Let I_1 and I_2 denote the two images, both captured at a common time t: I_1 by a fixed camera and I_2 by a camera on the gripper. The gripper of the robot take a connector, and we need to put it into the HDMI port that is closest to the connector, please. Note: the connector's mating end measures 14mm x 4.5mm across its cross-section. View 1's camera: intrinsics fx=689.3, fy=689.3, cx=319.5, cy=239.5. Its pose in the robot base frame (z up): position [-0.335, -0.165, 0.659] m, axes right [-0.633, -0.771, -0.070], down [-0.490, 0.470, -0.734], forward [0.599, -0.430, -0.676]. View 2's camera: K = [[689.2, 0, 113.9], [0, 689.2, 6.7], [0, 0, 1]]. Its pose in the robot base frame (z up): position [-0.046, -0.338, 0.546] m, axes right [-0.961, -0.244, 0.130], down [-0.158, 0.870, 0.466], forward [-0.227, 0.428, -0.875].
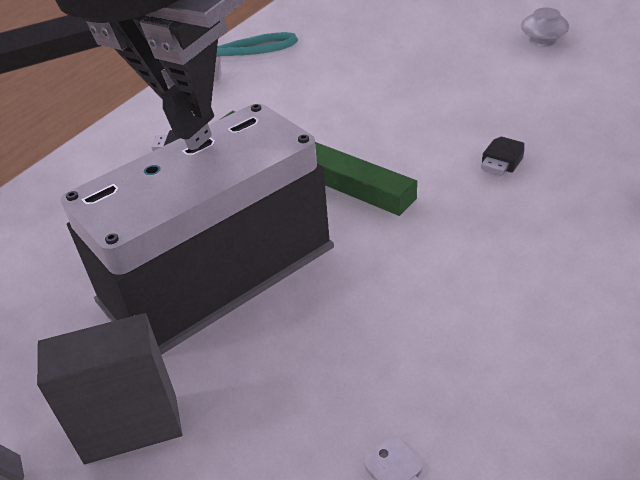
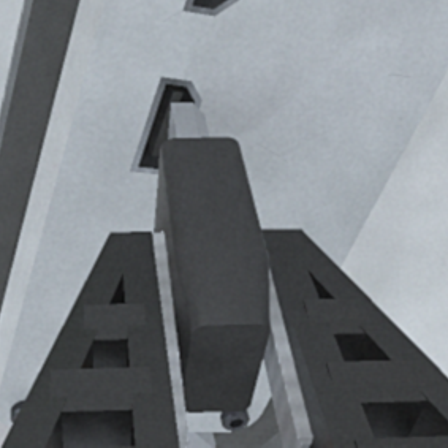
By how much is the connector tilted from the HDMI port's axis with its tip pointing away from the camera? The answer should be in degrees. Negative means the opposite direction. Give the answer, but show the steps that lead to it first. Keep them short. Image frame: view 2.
Tip at (184, 140)
30 mm back along its center line: (221, 362)
If it were straight, that would be at (253, 339)
The difference has a component of 15.2 px farther from the camera
At about 6.4 px/mm, that's 15.2 / 6.4 = 2.4 mm
Its rear end leans asin(2.4 / 30) = 5° that way, so its tip points closer to the camera
Answer: -5
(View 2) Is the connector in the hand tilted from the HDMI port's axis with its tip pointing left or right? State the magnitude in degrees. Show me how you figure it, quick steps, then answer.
Tip at (184, 140)
30 mm back along its center line: (221, 362)
If it were straight, that would be at (253, 339)
The difference has a component of 37.2 px left
At about 10.34 px/mm, that's 37.2 / 10.34 = 3.6 mm
Its rear end leans asin(3.6 / 30) = 7° that way, so its tip points right
Answer: 7 degrees right
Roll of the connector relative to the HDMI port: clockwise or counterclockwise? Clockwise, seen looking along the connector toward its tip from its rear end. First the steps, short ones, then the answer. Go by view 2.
Across its tip, its midline runs from (167, 140) to (201, 140)
Matched to the HDMI port, that would run from (168, 137) to (200, 143)
So it's rolled about 14° counterclockwise
Answer: counterclockwise
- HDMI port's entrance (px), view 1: (199, 146)
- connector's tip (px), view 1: (201, 141)
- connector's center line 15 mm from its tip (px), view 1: (190, 115)
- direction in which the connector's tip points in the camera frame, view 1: [0.21, 0.70, 0.69]
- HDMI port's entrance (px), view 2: (167, 128)
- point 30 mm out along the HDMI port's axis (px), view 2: (227, 314)
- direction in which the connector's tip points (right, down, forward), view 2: [-0.04, -0.56, 0.82]
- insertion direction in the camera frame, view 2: [-0.13, -0.47, 0.87]
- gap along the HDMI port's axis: 3.3 mm
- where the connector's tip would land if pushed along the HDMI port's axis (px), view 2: (179, 125)
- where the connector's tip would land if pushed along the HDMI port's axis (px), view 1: (202, 147)
